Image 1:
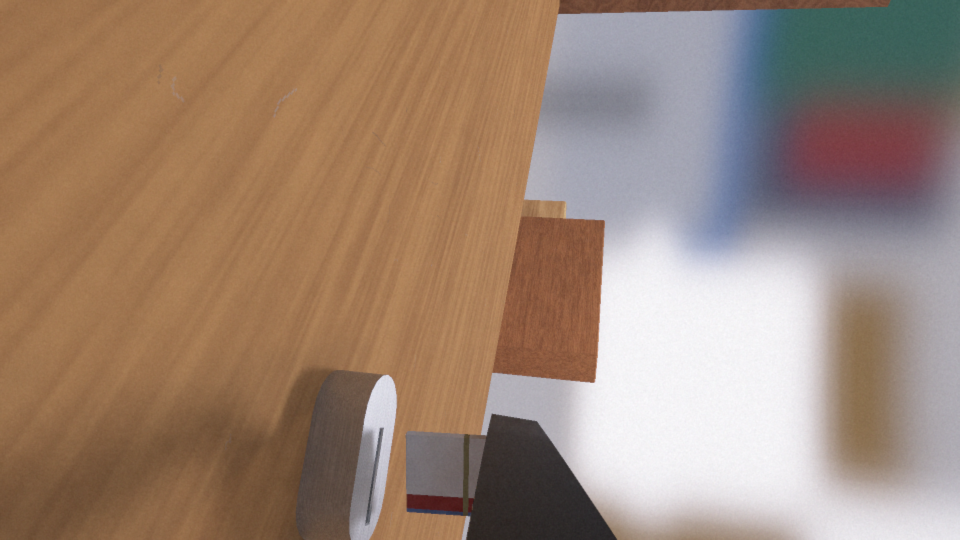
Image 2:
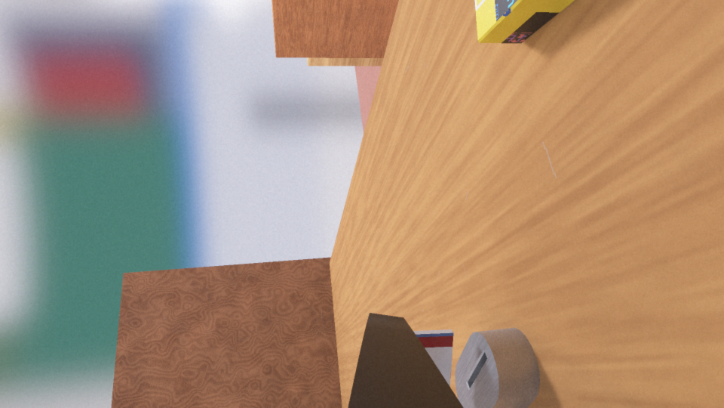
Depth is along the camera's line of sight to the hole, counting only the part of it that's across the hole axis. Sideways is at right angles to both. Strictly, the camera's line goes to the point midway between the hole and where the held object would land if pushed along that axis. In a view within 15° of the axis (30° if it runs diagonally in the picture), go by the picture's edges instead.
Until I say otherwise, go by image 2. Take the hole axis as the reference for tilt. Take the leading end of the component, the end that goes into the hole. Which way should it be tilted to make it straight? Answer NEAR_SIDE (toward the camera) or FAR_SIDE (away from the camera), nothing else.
FAR_SIDE
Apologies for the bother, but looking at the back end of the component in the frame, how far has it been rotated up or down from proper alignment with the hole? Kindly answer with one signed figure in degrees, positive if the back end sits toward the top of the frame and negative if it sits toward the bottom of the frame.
+4°
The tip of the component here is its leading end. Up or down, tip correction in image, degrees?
Up 4°
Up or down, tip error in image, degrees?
Down 4°
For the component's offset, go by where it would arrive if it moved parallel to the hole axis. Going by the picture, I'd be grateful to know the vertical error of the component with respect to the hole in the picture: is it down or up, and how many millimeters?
Up, 4.9 mm
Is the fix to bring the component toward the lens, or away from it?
Toward the lens, 3.7 mm.
